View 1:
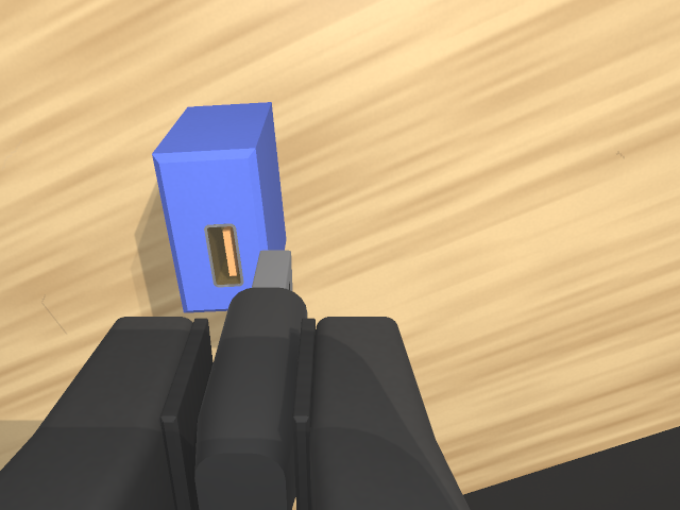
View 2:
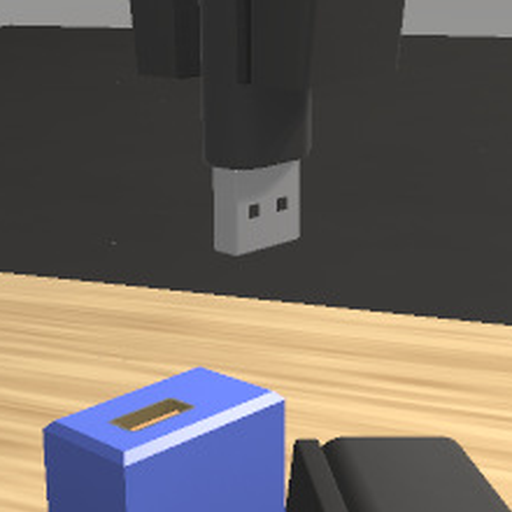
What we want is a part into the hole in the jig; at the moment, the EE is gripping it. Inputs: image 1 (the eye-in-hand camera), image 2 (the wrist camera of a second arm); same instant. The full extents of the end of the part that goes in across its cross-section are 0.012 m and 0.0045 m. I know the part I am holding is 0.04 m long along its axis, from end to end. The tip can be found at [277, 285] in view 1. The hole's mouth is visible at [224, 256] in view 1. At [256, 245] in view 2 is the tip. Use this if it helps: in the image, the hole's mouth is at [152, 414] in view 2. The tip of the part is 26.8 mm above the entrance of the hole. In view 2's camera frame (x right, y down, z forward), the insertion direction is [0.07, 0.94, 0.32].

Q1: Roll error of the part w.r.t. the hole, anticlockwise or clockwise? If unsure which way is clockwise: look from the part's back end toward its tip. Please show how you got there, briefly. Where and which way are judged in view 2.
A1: Across its tip, its midline runs from [224, 253] to [287, 236]
Matched to the hole, that would run from [226, 254] to [285, 236]
So it's rolled about 3° clockwise
Answer: Clockwise
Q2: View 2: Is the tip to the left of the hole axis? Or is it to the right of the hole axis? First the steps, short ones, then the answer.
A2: Tip at [256, 245], hole at [152, 414]
Gap along the axis ≈ 26.8 mm
Pushed straight in, it lands at [257, 422]
Its miss has a component of 105.2 px to the right
Scale that way ≈ 6.83 px/mm
Offset = 105.2 / 6.83 = 15.4 mm
Answer: Right
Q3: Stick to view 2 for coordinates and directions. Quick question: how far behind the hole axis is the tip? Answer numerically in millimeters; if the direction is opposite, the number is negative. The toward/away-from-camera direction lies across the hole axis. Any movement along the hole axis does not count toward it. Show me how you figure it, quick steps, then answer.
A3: View 2: tip at [256, 245], hole at [152, 414]
View 1: tip at [277, 285], hole at [224, 256]
Let g be the gap along the axis, d the offset away from view 2's camera, and s the offset to the right in view 2
s ≈ 15.4 mm
In view 2 it looks 23.0 mm out along the axis: 0.92 g + 0.4 d - 0.02 s = 23.0
In view 1 it looks 8.6 mm across the axis (right is positive): -0.93 d + 0.37 s = 8.6
Solving: g = 26.7 mm, d = -3.1 mm
Answer: -3.1
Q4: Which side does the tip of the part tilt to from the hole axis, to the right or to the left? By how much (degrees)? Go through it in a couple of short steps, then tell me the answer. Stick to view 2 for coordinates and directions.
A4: Tip at [256, 245]
20 mm back along its center line: [256, 99]
If it were straight, that would be at [256, 99]
The difference has a component of 0.2 px to the left
At about 7.66 px/mm, that's 0.2 / 7.66 = 0.0 mm
Its back end leans asin(0.0 / 20) = 0° that way
Answer: 0°
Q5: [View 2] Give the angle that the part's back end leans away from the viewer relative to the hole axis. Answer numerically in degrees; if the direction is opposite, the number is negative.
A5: 0
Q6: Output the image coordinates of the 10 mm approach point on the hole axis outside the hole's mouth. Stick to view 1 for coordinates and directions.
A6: [215, 282]
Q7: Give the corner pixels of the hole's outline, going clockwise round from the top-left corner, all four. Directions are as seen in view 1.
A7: [206, 227], [232, 226], [241, 283], [216, 284]
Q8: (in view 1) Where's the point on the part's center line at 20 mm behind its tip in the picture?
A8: [263, 370]
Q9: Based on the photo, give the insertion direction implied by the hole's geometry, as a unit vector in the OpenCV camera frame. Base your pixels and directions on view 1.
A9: [0.00, -0.47, 0.88]
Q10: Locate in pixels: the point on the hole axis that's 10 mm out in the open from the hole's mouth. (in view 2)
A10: [150, 352]
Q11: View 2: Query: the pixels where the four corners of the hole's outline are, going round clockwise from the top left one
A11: [110, 422], [170, 398], [193, 407], [132, 431]
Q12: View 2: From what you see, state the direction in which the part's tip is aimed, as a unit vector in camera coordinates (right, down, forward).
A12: [0.07, 0.94, 0.32]
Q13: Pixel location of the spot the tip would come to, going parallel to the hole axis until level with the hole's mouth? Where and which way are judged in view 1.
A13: [289, 211]
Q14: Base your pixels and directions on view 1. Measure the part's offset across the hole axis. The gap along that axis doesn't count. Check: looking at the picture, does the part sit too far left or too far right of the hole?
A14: Too far right
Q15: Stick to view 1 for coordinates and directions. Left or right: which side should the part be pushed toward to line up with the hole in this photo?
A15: left
